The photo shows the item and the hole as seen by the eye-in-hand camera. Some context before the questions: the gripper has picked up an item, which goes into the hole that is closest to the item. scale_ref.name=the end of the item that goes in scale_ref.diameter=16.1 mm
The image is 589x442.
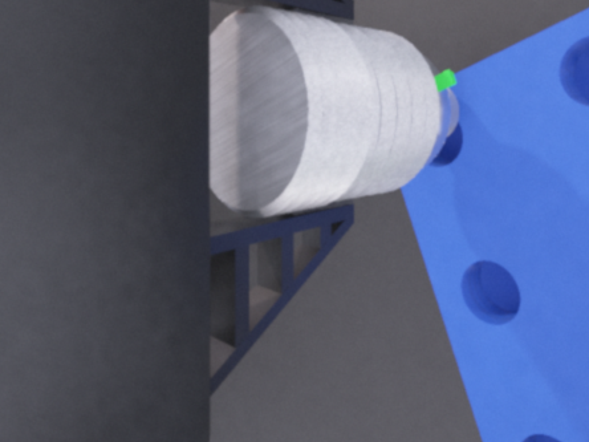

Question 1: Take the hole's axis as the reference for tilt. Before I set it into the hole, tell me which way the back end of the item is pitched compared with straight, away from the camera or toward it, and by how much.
Away from the camera by 3°

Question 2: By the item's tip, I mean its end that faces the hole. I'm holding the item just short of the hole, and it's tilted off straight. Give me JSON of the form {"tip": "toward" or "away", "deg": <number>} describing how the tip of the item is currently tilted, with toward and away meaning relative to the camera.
{"tip": "toward", "deg": 3}

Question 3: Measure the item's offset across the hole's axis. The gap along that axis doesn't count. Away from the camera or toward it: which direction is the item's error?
Toward the camera.

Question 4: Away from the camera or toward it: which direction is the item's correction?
Away from the camera.

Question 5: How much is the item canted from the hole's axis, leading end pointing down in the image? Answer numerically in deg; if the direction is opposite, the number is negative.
1

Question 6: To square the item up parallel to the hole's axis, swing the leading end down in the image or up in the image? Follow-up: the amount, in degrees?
1° up
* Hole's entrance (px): (436, 137)
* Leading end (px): (435, 111)
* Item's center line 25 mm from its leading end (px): (379, 111)
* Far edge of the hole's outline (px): (411, 138)
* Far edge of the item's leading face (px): (413, 113)
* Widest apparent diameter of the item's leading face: 54 px
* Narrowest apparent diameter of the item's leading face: 46 px
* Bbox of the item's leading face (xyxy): [413, 84, 459, 138]
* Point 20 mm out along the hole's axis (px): (396, 141)
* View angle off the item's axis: 33°
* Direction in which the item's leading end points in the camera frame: [0.66, 0.00, 0.75]
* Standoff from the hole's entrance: 0.26 cm
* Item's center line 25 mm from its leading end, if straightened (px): (383, 113)
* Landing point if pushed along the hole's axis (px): (440, 111)
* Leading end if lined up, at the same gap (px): (431, 137)
